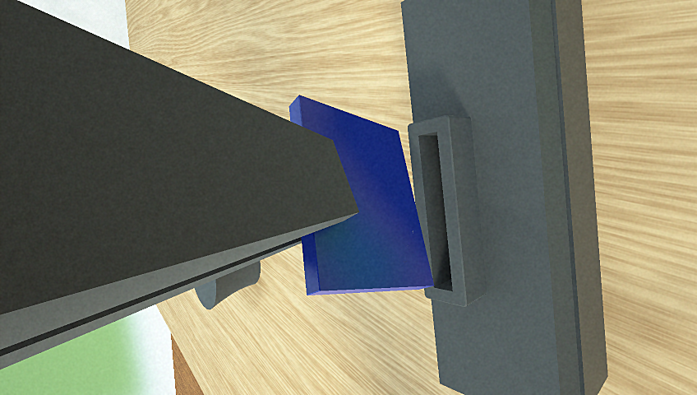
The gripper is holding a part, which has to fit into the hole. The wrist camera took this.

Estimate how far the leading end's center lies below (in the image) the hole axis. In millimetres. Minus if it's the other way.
-4.5
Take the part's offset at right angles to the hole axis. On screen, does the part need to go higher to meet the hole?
No
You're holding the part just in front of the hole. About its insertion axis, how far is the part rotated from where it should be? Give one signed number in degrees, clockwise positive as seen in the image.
-21°
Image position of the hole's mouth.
[435, 212]
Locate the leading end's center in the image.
[408, 204]
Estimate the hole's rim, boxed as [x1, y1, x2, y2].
[418, 131, 452, 291]
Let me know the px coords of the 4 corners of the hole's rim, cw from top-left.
[418, 135], [437, 131], [452, 291], [433, 287]
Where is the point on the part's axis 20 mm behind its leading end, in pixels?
[359, 195]
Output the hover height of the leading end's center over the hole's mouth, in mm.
13.0 mm
